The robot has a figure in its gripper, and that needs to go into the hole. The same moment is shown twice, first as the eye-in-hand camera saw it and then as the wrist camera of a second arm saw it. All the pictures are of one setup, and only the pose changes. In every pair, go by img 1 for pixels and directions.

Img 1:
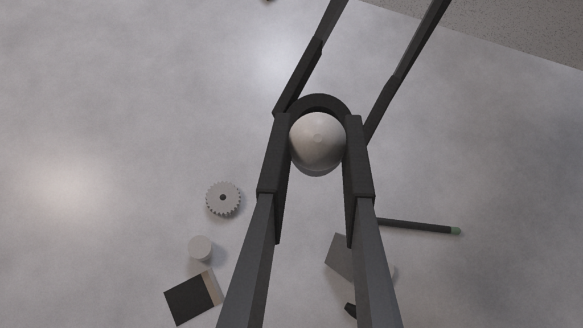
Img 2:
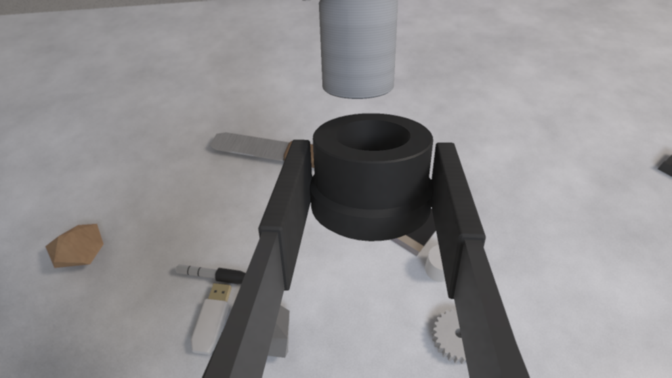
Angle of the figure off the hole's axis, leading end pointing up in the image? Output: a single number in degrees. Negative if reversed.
0
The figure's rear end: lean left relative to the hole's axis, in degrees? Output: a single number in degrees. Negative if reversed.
-1
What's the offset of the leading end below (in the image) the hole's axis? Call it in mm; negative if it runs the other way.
11.3
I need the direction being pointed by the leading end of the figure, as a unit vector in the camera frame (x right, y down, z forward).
[0.06, 0.06, 1.00]

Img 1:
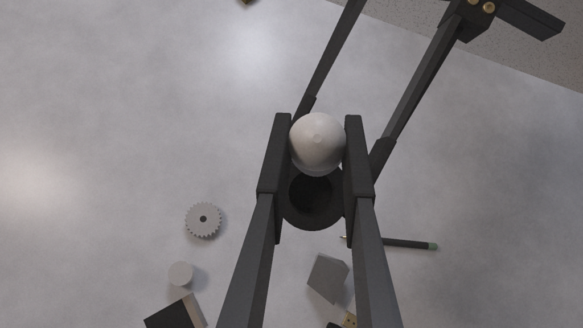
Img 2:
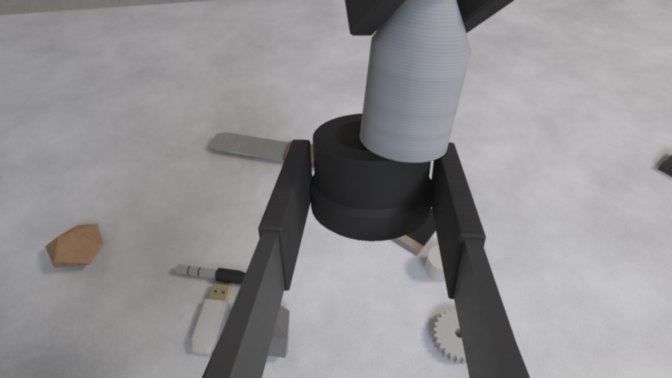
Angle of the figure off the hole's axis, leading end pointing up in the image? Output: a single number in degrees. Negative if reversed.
-4
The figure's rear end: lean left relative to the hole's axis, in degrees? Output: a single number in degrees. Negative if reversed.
4
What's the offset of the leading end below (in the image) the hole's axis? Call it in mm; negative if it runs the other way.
-17.6
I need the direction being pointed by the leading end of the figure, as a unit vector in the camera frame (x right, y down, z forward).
[0.07, 0.05, 1.00]

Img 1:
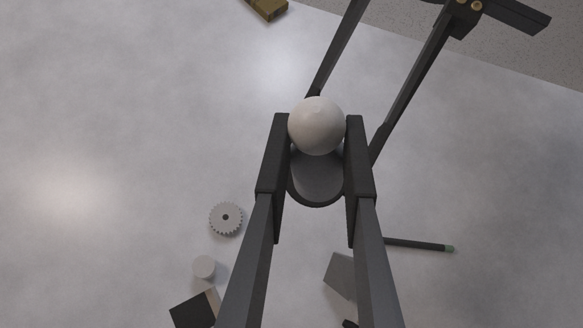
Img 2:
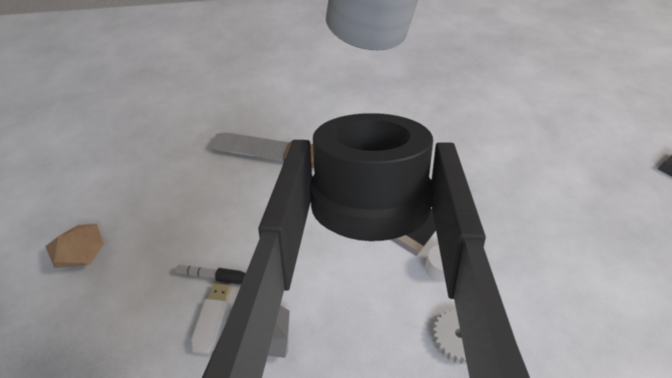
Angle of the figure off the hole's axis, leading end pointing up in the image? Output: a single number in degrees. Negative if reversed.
-24
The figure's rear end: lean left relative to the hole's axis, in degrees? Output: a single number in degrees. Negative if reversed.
1
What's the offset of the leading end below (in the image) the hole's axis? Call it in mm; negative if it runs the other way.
3.3
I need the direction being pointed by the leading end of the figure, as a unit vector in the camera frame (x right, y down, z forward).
[0.08, 0.45, 0.89]
